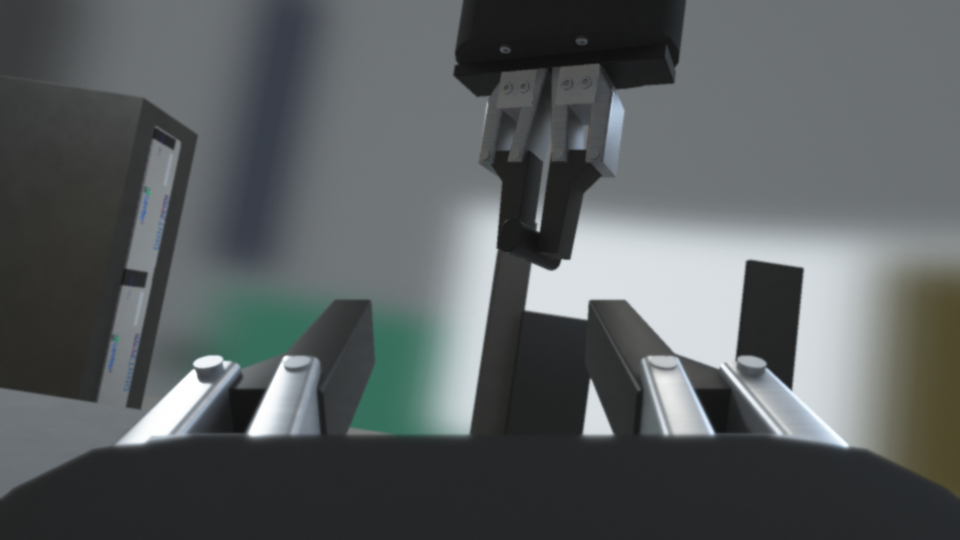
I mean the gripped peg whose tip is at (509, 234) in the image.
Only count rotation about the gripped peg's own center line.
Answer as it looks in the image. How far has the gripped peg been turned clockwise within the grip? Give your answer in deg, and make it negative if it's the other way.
+9
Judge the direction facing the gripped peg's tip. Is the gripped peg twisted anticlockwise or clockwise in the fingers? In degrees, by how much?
Clockwise, 9 deg
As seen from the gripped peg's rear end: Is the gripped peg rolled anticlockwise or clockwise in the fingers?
Anticlockwise
